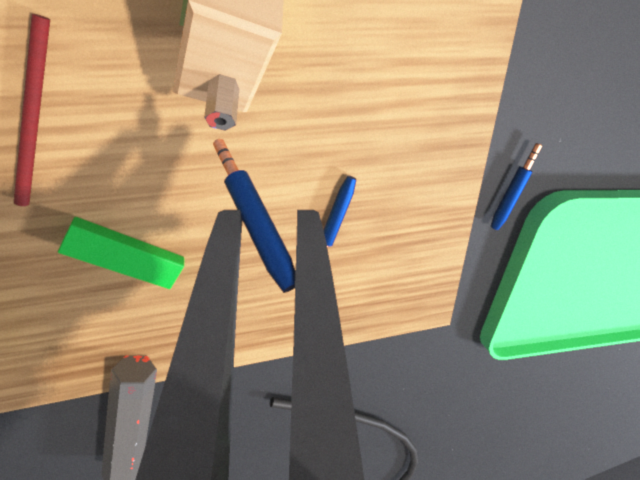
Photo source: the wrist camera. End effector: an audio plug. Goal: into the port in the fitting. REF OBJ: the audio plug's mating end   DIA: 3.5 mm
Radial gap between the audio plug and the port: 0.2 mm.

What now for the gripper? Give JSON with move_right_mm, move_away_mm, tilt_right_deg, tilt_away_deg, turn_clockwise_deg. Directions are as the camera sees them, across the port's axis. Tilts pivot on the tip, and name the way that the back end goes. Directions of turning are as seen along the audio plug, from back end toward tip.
{"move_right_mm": 0.1, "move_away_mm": 0.1, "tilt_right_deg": -26, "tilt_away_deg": 8, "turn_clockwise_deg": 0}
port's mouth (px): (220, 121)
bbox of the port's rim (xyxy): [213, 117, 226, 125]
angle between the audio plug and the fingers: 27°
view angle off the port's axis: 54°
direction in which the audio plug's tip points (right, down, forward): [-0.46, -0.82, 0.34]
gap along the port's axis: 7.4 mm
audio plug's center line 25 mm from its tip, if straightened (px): (209, 218)
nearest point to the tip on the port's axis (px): (218, 141)
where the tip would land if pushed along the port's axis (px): (220, 121)
